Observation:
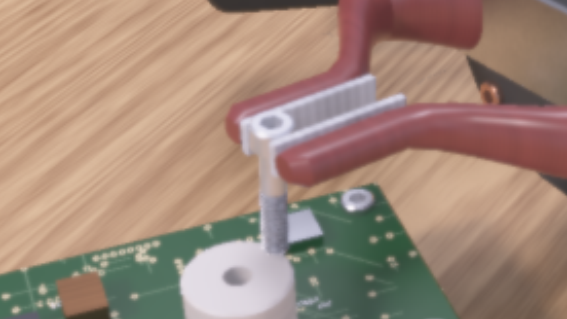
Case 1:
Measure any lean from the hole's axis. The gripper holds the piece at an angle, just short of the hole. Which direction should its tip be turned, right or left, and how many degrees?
Right, 2.6 degrees
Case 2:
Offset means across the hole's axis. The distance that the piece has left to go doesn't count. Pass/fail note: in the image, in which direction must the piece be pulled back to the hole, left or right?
Left
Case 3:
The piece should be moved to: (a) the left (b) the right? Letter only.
a
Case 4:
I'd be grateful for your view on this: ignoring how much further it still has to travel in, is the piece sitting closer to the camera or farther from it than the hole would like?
farther
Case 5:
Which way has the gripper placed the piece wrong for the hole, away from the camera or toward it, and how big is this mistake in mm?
Away from the camera, 3.9 mm.
